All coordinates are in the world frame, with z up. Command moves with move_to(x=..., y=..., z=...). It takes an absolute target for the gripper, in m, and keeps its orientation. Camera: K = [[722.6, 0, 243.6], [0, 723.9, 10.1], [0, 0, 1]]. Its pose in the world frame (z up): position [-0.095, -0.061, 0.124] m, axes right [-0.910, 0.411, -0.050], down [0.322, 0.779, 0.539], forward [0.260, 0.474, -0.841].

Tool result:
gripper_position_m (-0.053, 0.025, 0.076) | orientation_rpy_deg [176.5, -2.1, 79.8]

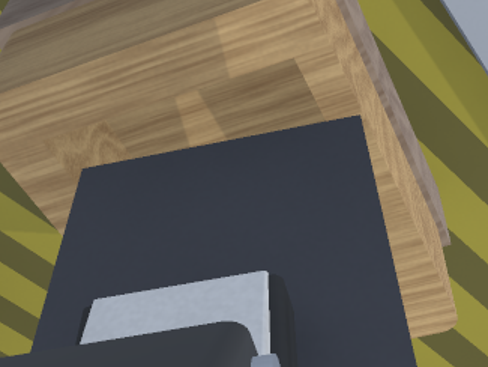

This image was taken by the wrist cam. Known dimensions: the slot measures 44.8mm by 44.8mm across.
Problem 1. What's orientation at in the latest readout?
[176.5, -2.1, 79.8]

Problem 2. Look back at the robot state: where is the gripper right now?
(-0.053, 0.025, 0.076)

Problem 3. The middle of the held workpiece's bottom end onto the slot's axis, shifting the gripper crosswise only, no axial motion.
move_to(x=-0.049, y=0.020, z=0.076)
